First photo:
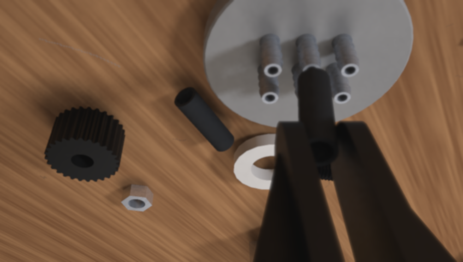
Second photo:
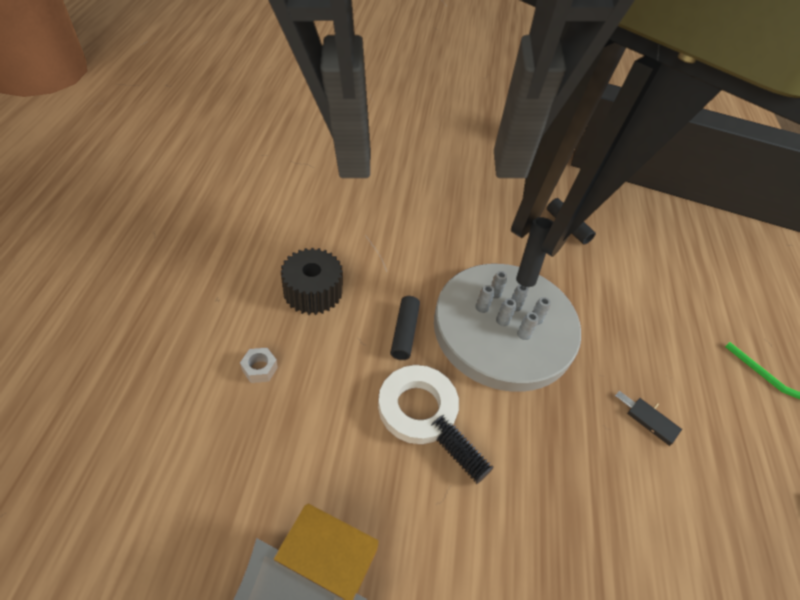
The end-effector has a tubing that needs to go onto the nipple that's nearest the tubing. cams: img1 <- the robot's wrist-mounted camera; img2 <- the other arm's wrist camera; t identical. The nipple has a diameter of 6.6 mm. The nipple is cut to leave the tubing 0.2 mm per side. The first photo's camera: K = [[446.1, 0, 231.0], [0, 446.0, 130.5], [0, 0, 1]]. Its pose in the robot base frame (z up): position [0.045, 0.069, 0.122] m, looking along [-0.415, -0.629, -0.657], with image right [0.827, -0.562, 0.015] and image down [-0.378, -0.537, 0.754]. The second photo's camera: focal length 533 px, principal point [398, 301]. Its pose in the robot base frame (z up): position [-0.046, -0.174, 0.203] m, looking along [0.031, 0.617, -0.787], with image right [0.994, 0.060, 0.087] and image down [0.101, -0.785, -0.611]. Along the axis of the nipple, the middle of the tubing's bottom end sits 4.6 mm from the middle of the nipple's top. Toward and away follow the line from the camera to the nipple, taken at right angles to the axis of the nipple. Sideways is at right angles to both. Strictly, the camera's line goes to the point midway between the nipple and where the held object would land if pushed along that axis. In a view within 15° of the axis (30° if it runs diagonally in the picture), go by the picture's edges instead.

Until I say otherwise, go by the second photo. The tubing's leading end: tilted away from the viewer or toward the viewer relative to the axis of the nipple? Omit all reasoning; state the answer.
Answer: Toward
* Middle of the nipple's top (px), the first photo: [311, 70]
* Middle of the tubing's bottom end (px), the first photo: [313, 80]
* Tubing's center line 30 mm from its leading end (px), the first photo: [318, 151]
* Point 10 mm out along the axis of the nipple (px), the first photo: [316, 94]
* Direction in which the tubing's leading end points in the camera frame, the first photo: [0.10, -0.64, 0.76]
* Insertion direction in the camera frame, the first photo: [-0.02, -0.75, 0.66]
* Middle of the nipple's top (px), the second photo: [523, 287]
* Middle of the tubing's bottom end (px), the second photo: [525, 281]
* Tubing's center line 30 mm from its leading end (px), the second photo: [544, 224]
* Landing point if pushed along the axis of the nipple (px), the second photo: [523, 287]
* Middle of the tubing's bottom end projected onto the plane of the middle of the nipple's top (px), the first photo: [311, 70]
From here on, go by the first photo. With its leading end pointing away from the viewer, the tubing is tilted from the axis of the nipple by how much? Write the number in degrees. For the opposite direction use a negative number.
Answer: 10
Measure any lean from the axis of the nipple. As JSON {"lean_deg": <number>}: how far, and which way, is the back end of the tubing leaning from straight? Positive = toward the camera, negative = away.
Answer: {"lean_deg": 10}
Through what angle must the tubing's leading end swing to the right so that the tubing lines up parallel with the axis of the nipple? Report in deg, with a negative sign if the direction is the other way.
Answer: -4
